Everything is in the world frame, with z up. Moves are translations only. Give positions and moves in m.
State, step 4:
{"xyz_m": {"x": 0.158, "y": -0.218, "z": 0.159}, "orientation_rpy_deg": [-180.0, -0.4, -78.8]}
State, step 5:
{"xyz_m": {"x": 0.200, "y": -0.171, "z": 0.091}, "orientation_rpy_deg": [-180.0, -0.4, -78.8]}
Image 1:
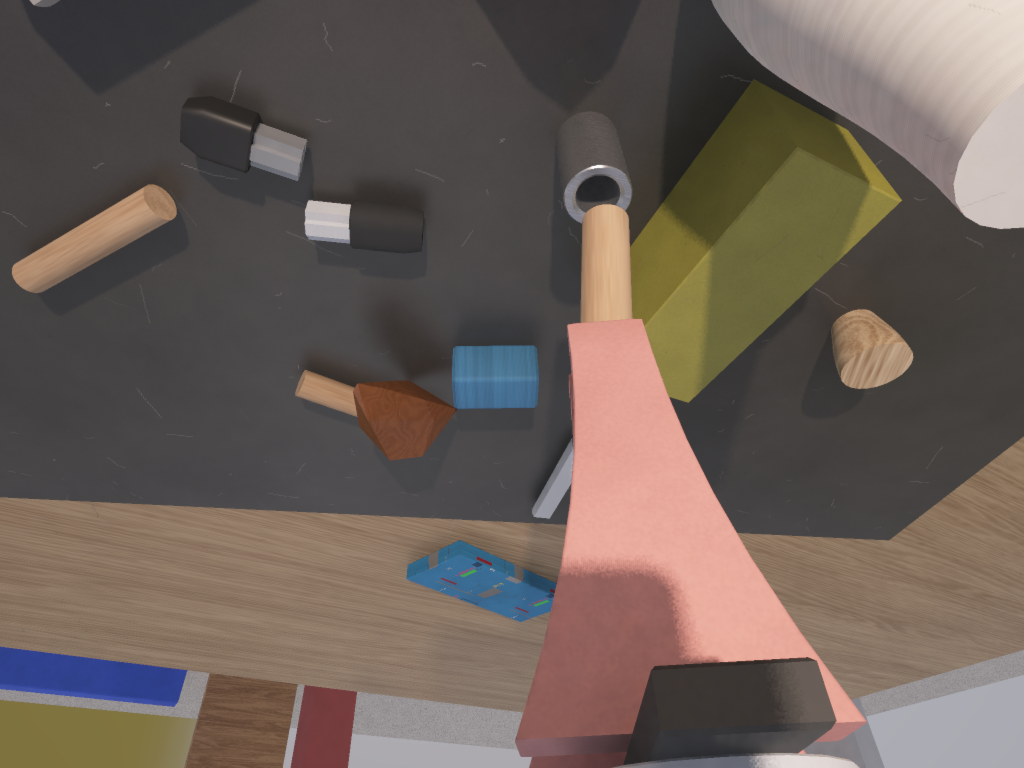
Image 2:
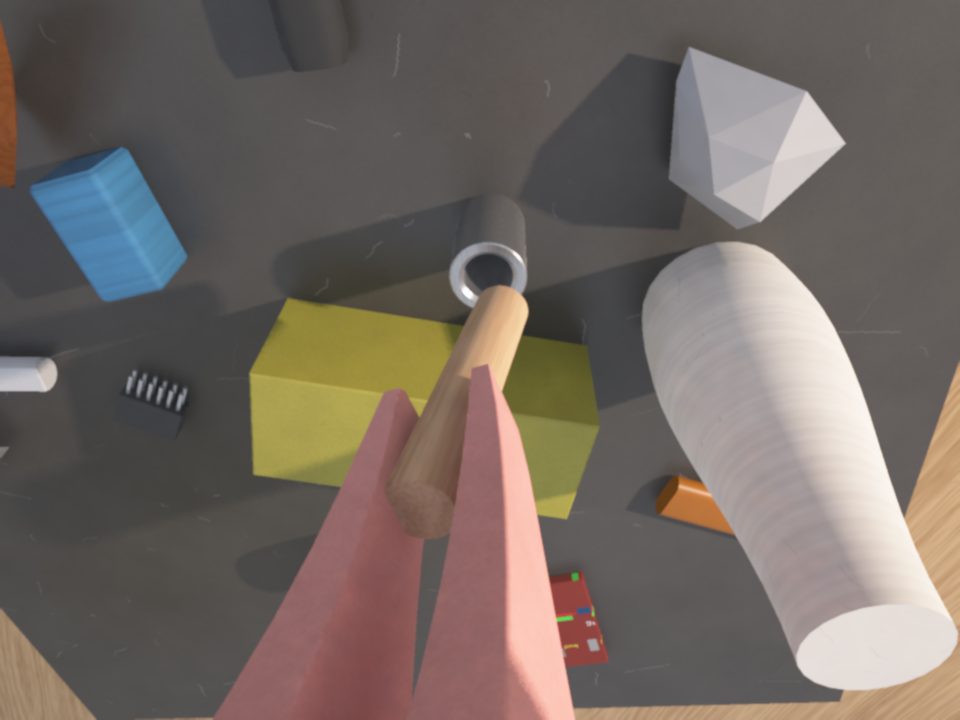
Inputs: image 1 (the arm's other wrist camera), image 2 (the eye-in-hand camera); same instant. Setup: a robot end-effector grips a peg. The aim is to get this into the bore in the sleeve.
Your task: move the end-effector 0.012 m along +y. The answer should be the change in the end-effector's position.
{"x": 0.000, "y": 0.012, "z": 0.000}
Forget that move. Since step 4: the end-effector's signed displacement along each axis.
{"x": 0.042, "y": 0.047, "z": -0.068}
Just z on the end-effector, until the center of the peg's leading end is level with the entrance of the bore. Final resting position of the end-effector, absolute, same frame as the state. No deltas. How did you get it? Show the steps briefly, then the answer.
Now at {"x": 0.200, "y": -0.171, "z": 0.091}
Move by {"x": 0.000, "y": 0.000, "z": -0.018}
x: 0.200 + 0.000 = 0.200
y: -0.171 + 0.000 = -0.171
z: 0.091 - 0.018 = 0.073
So: {"x": 0.200, "y": -0.171, "z": 0.073}
